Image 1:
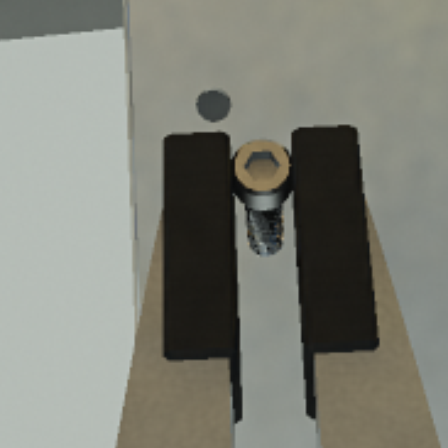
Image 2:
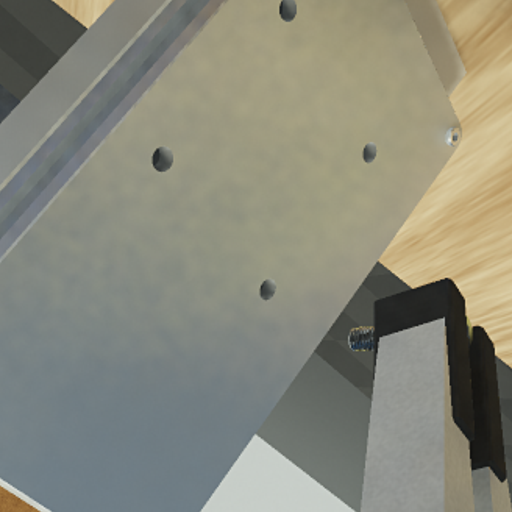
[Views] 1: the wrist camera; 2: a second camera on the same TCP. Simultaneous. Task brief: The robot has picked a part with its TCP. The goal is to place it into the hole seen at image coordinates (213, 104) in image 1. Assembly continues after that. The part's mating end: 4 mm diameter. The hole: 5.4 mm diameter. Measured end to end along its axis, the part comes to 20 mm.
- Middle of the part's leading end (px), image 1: (265, 240)
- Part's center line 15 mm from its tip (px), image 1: (263, 186)
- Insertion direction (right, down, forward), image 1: [-0.06, 0.02, 1.00]
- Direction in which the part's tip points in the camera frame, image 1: [0.02, 0.38, 0.93]
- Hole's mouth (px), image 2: (162, 159)
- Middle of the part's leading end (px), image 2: (354, 339)
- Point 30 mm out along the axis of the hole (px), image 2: (261, 187)
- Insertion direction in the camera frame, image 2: [-0.78, -0.29, 0.55]
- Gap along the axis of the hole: 68.5 mm
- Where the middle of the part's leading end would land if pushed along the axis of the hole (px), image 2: (106, 245)
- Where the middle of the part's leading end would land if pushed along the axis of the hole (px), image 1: (237, 243)
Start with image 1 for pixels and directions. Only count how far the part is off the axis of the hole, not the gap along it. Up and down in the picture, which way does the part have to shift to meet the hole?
Up
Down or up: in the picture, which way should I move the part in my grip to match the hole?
up
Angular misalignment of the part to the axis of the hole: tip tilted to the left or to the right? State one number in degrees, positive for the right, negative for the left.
4
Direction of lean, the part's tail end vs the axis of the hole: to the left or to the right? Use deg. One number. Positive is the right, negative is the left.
-4
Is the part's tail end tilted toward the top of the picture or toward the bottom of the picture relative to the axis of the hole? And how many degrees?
21 degrees up
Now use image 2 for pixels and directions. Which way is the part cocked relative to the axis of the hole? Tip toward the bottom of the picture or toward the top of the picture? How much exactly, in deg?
21 degrees down
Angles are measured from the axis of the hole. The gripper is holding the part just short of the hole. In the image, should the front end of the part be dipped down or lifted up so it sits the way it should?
up
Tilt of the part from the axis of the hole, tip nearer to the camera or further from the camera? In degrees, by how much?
6 degrees nearer
